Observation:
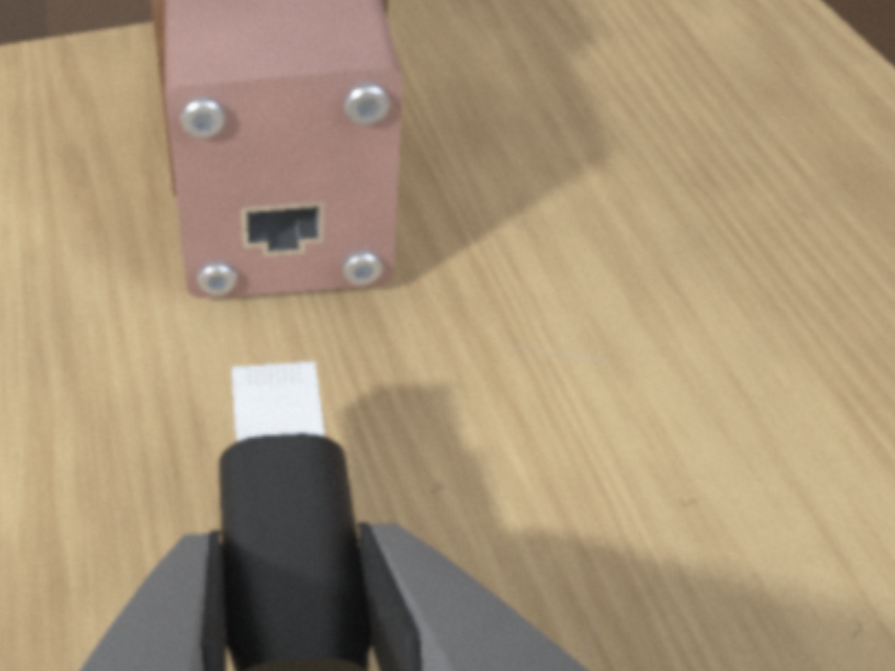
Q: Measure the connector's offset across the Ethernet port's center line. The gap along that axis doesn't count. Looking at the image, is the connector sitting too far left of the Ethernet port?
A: Yes
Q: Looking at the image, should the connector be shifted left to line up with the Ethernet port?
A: No
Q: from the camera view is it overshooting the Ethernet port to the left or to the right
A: to the left
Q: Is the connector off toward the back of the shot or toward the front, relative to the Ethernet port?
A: Toward the front
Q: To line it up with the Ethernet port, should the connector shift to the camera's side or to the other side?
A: the other side
